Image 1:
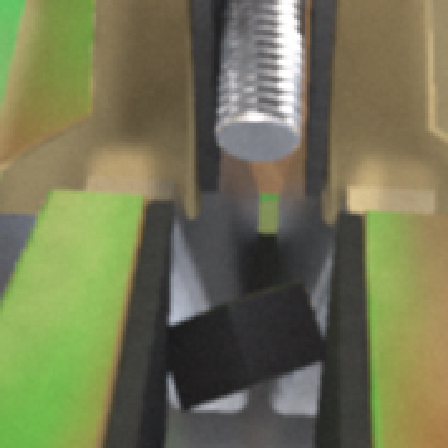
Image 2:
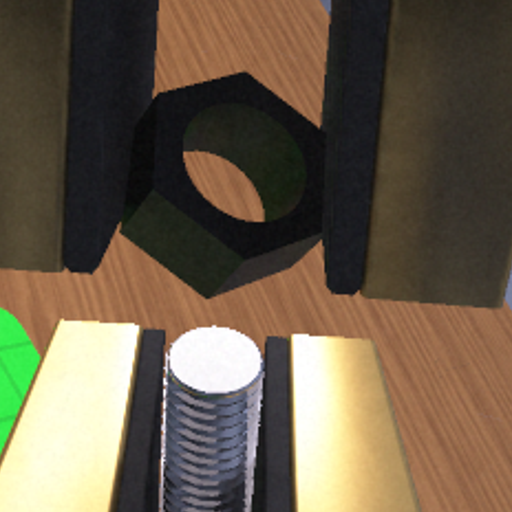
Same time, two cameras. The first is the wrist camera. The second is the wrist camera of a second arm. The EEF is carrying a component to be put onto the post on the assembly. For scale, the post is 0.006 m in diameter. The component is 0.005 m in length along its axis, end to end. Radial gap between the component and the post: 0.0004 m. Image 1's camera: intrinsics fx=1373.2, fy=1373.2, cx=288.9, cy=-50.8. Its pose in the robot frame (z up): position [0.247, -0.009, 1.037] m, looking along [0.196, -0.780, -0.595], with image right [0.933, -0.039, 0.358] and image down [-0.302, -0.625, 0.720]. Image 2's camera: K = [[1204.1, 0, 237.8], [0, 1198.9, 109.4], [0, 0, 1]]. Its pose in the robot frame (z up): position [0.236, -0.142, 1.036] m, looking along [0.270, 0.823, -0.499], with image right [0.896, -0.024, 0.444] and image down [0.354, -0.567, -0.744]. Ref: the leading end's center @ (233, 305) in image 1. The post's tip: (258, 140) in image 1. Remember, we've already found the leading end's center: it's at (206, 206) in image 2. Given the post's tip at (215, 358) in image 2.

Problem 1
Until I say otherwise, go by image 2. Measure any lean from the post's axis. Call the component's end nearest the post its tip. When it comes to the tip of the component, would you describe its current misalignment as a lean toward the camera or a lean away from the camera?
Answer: Away
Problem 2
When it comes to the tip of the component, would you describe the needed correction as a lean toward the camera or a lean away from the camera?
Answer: Toward
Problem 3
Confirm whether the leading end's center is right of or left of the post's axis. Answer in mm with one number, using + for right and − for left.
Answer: -1.0
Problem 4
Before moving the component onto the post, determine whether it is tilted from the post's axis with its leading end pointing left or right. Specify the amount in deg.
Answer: left, 21.2°
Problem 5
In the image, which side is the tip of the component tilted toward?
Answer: Left
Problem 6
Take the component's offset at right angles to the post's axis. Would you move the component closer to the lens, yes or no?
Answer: No
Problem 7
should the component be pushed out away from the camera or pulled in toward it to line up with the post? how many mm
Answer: pushed out away from the camera, 0.8 mm
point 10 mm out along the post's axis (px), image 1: (250, 272)
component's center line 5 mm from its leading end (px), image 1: (258, 383)
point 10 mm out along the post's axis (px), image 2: (224, 226)
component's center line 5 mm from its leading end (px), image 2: (244, 161)
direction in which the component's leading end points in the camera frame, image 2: [-0.40, 0.51, 0.76]
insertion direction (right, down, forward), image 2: [-0.06, 0.84, 0.54]
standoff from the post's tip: 11.9 mm
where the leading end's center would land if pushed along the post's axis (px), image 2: (197, 367)
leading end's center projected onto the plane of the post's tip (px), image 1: (243, 146)
